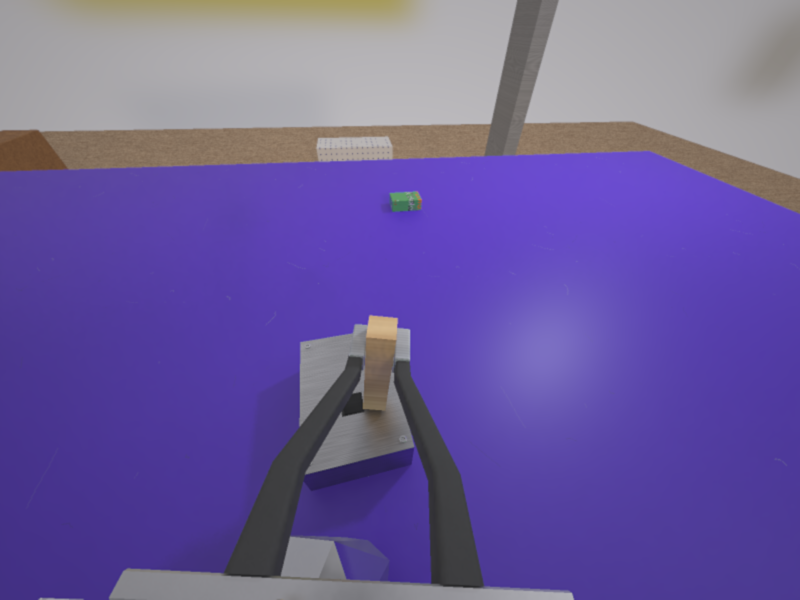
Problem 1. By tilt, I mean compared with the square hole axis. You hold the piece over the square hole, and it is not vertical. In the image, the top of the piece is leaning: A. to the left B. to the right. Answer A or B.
B
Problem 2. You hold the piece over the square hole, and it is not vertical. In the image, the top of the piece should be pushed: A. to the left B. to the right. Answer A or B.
A
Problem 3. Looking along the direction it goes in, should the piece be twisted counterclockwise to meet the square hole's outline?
Yes.
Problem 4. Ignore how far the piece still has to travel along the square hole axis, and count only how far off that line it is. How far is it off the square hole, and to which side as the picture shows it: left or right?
15.0 mm to the right
